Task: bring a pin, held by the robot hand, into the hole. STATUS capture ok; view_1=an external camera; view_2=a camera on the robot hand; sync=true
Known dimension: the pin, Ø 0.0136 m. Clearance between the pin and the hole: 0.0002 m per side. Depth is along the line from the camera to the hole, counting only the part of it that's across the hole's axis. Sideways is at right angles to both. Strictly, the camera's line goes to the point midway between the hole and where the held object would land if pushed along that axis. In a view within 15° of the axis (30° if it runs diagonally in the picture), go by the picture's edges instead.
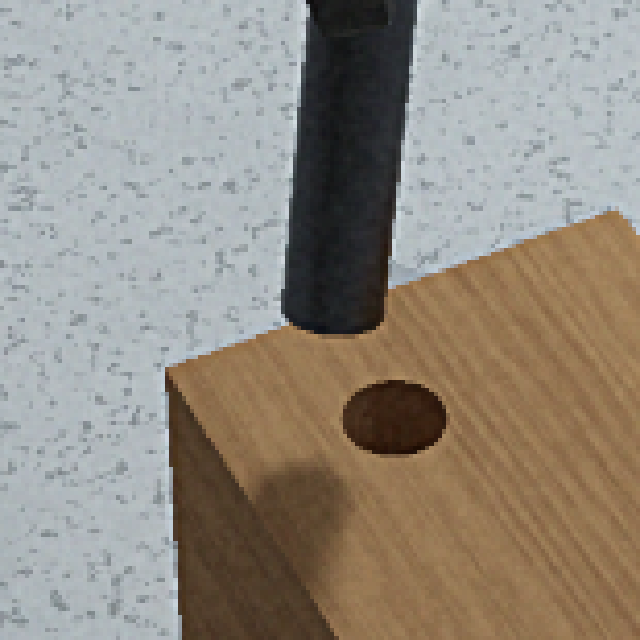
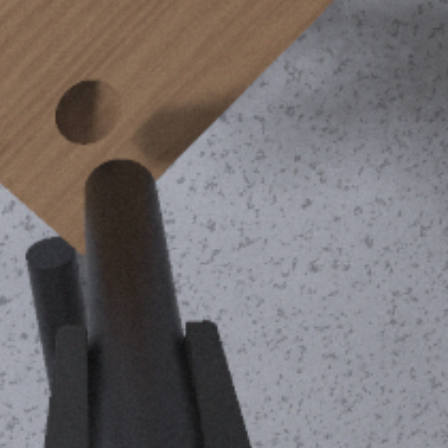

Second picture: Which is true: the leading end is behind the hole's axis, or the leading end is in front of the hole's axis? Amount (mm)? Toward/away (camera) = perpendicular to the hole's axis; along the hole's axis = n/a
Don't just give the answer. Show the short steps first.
The second picture: leading end at (120, 192), hole at (88, 112)
The first picture: leading end at (332, 311), hole at (394, 418)
Let g be the gap along the axis, d the offset away from the second picture's camera, and s the offset to the right in the second picture
s ≈ -4.4 mm
In the second picture it looks 15.0 mm out along the axis: 0.51 g + 0.86 d + 0.02 s = 15.0
In the first picture it looks 13.7 mm out along the axis: 0.69 g - 0.23 d - 0.68 s = 13.7
Solving: g = 17.8 mm, d = 7.0 mm
So: behind, 7.0 mm

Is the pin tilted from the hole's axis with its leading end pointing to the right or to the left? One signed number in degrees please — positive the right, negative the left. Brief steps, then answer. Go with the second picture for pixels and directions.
Leading end at (120, 192)
50 mm back along its center line: (139, 381)
If it were straight, that would be at (251, 372)
The difference has a component of 93.9 px to the left
At about 7.65 px/mm, that's 93.9 / 7.65 = 12.3 mm
Its back end leans asin(12.3 / 50) = 14° that way, so its leading end points to the right
So: 14

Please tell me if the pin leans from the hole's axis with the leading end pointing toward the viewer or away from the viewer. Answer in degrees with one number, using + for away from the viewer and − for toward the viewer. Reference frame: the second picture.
11
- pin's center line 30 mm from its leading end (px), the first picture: (353, 99)
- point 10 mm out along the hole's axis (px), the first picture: (394, 365)
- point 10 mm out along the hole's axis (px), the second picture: (105, 133)
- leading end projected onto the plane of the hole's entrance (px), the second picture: (89, 149)
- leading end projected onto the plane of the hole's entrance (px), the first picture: (333, 408)
